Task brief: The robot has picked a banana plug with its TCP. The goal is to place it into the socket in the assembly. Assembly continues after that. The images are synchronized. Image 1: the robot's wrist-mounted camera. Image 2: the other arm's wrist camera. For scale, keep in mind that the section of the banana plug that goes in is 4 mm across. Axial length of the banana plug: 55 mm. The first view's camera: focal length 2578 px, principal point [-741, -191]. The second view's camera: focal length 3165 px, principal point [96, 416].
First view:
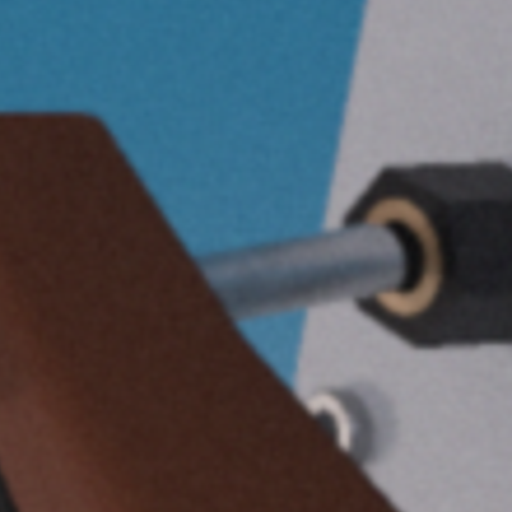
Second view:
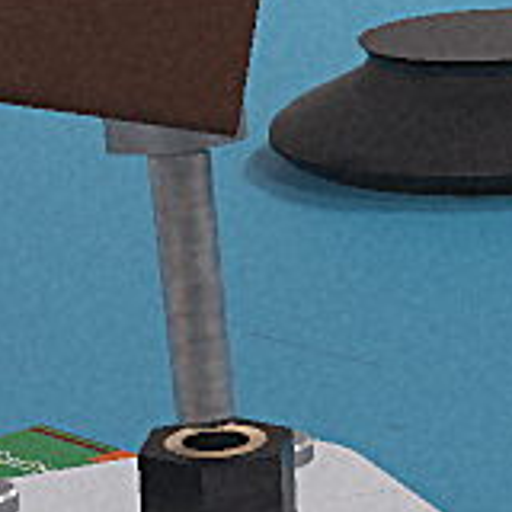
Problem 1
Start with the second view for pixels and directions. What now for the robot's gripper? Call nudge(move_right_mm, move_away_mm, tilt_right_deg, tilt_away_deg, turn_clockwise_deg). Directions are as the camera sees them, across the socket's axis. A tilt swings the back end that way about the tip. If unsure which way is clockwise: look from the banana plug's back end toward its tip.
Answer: nudge(0.4, 0.5, 3, -6, 0)
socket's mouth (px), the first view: [400, 256]
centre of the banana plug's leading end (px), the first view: [388, 256]
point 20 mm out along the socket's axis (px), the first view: [98, 271]
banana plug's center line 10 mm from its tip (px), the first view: [238, 284]
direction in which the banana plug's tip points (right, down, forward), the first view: [0.96, -0.12, 0.24]
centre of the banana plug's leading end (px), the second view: [208, 425]
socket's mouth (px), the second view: [215, 441]
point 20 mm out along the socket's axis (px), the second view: [197, 134]
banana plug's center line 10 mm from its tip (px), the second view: [191, 270]
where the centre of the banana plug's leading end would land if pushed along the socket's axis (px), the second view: [209, 443]
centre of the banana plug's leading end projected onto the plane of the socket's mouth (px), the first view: [407, 255]
